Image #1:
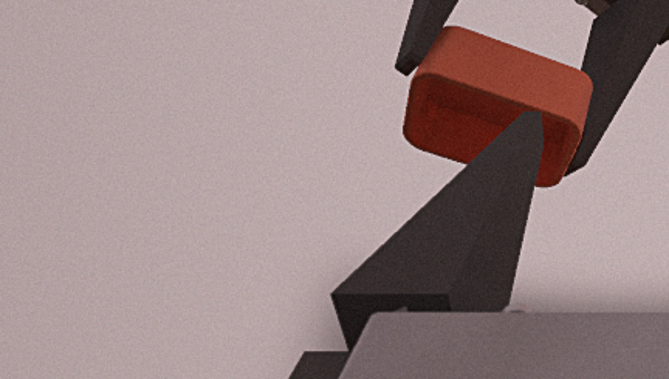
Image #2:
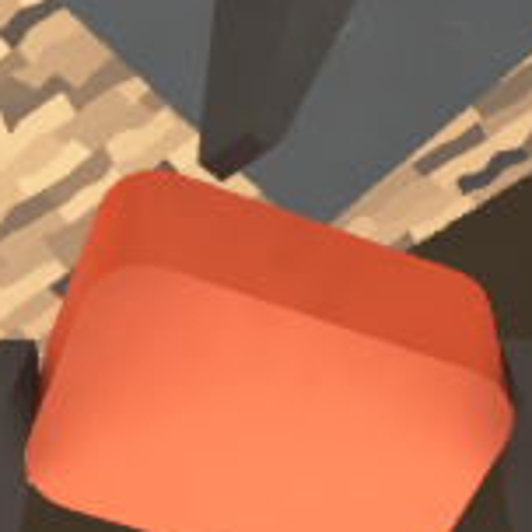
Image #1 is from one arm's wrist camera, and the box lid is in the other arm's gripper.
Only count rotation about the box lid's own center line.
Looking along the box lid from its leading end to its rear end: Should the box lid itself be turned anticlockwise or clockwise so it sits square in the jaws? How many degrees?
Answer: 22° clockwise
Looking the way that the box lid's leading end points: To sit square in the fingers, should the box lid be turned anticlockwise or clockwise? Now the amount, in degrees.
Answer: 22° anticlockwise
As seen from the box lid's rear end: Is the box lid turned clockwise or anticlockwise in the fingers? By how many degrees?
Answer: 22° clockwise
